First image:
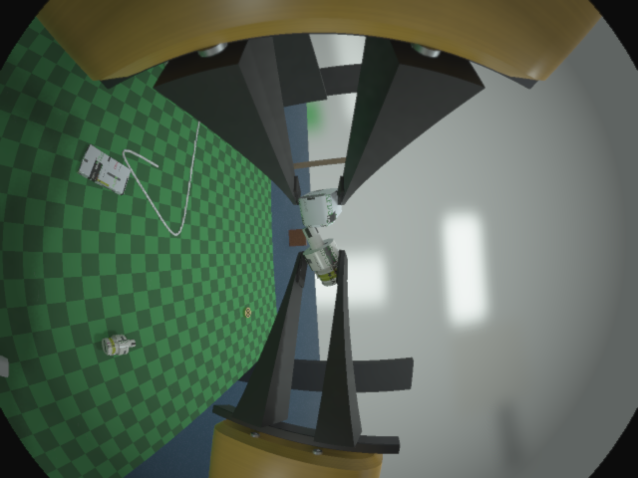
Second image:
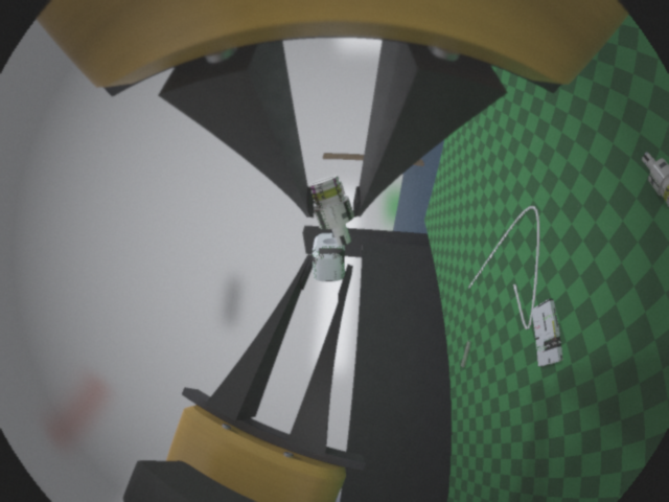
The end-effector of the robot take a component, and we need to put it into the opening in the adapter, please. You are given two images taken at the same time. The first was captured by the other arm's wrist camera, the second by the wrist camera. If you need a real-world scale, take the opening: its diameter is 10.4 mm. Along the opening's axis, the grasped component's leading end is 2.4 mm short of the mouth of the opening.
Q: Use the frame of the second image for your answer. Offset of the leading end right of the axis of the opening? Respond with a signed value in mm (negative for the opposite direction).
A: 9.2

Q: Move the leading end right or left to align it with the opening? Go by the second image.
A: Left

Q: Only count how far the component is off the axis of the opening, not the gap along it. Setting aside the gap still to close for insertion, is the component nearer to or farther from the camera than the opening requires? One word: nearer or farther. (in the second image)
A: nearer

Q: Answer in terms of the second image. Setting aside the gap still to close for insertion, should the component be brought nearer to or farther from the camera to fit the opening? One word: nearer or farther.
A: farther

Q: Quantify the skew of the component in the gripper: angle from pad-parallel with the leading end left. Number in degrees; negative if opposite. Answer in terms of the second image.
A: -18

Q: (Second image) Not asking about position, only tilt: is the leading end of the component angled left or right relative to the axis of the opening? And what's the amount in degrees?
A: 18° right
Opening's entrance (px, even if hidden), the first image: (323, 218)
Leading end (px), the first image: (308, 226)
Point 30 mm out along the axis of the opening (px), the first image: (329, 259)
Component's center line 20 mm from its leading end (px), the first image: (321, 252)
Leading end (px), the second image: (344, 242)
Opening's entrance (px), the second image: (330, 241)
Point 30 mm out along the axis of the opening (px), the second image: (329, 197)
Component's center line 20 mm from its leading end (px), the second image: (334, 214)
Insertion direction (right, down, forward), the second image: [0.01, 0.90, 0.43]
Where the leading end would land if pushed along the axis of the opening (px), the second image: (344, 245)
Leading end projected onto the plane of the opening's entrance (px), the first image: (307, 222)

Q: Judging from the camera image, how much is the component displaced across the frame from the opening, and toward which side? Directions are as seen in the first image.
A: 11.0 mm toward the left
